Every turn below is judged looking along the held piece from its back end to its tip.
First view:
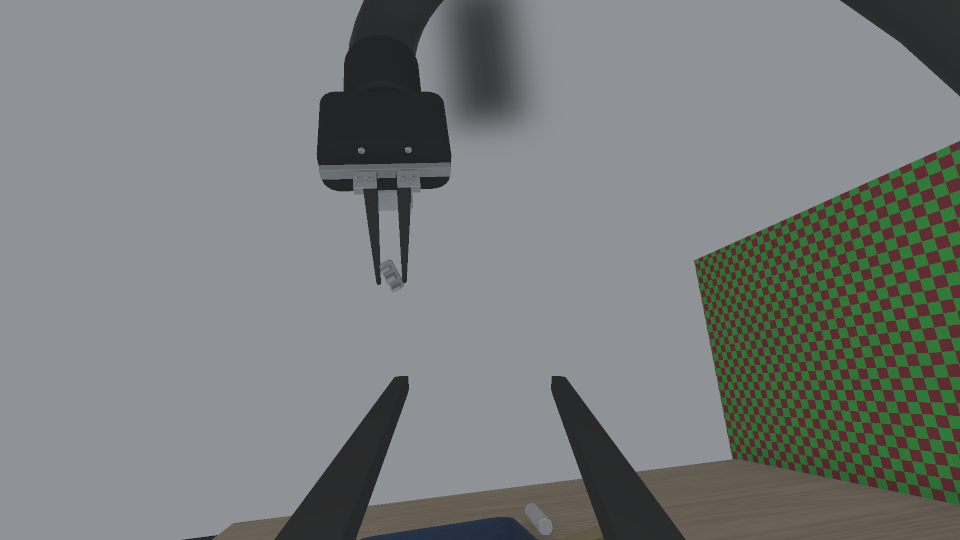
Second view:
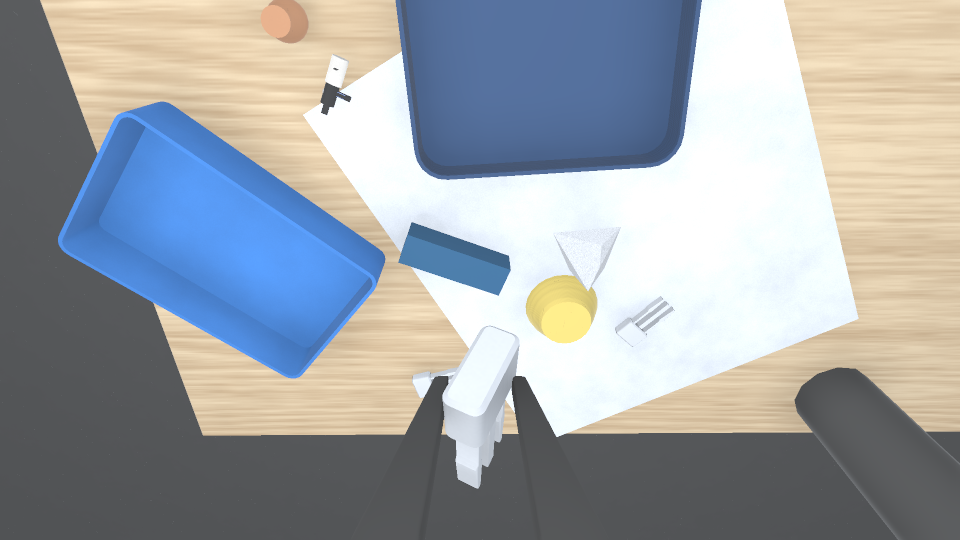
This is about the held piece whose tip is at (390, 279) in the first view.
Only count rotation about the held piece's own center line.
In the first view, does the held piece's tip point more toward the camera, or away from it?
Toward

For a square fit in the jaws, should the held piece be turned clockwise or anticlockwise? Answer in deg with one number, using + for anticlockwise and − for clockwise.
25

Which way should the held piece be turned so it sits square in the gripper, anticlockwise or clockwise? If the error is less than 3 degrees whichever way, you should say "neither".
Anticlockwise
